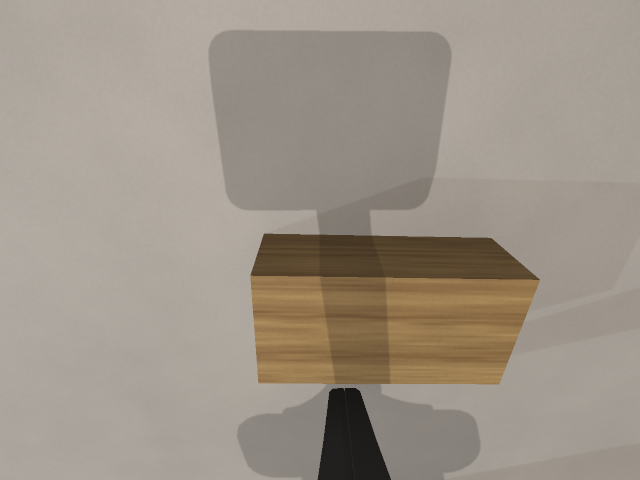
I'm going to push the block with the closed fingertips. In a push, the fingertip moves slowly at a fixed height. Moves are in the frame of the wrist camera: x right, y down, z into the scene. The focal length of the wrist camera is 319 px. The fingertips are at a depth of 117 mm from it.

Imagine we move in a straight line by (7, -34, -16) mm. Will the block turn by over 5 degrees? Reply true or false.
false

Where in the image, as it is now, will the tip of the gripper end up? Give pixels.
(371, 310)

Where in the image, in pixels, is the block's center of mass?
(379, 307)
